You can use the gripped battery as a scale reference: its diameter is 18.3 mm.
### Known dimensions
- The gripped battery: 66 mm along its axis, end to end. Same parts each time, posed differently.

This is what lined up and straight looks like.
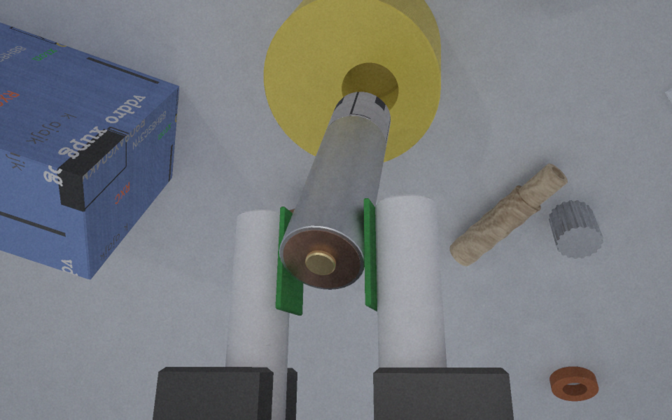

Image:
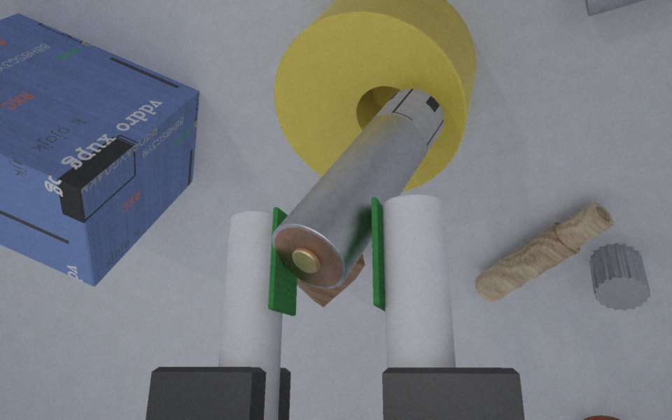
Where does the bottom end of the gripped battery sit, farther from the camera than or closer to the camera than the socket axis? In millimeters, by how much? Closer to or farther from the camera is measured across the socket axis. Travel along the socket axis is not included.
5.6 mm closer
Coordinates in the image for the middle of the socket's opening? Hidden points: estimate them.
(386, 116)
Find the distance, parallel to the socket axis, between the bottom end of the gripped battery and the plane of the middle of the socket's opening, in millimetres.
3.4 mm

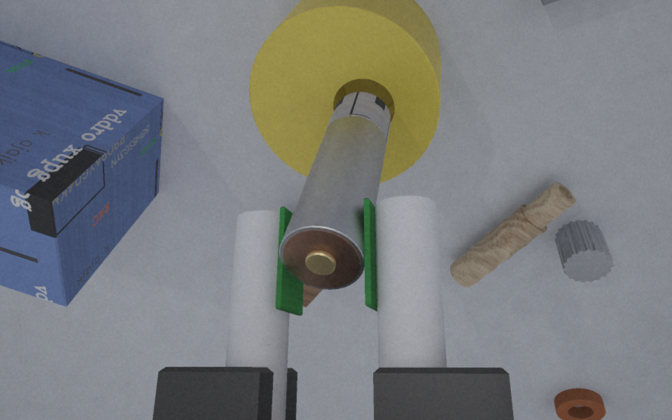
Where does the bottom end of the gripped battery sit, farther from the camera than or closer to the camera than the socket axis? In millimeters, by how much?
0.6 mm farther
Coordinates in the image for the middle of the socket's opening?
(363, 108)
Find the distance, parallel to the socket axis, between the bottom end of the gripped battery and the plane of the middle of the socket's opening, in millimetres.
5.9 mm

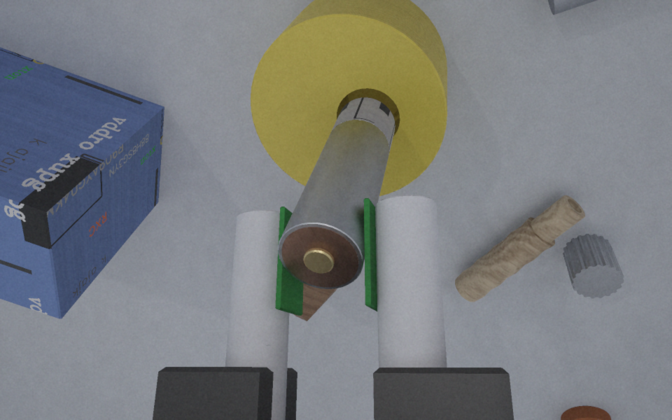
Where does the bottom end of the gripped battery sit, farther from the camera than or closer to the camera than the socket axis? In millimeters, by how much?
1.9 mm farther
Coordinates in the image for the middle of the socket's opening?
(367, 118)
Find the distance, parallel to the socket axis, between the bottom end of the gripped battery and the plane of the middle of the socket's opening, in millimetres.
0.4 mm

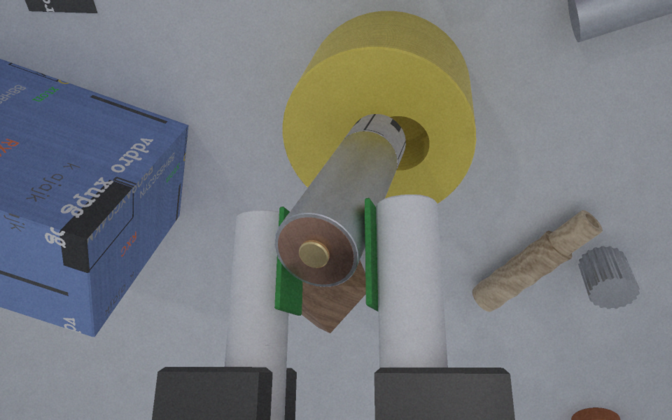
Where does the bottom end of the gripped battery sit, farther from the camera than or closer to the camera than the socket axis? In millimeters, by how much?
0.9 mm closer
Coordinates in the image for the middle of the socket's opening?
(398, 144)
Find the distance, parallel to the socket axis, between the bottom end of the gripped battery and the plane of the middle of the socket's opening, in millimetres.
1.6 mm

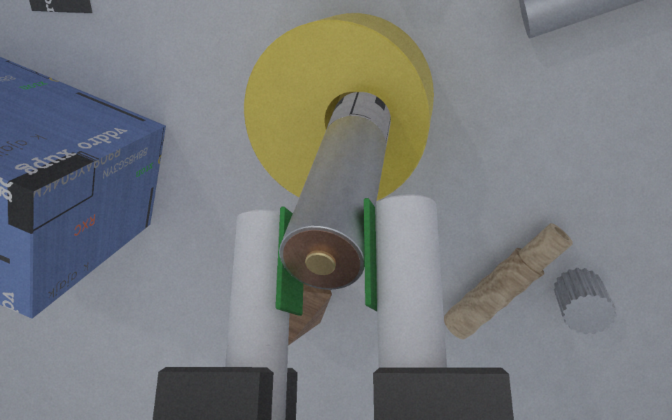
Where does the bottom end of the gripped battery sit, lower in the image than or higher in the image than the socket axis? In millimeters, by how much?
2.8 mm higher
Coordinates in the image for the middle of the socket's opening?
(354, 122)
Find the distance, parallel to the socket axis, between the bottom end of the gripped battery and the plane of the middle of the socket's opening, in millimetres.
5.2 mm

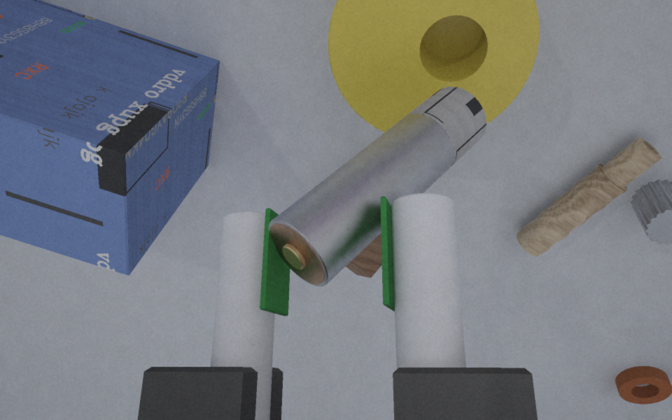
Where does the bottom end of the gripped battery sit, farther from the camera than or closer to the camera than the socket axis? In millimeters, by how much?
12.0 mm farther
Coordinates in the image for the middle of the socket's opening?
(453, 49)
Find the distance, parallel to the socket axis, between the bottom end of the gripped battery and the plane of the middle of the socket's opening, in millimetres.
20.5 mm

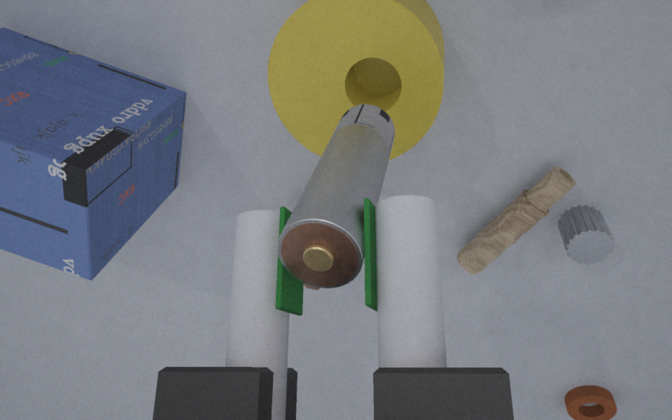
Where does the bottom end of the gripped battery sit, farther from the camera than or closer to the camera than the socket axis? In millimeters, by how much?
6.0 mm farther
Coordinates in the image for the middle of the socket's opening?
(372, 86)
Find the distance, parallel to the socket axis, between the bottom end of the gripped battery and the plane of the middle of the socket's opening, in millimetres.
23.0 mm
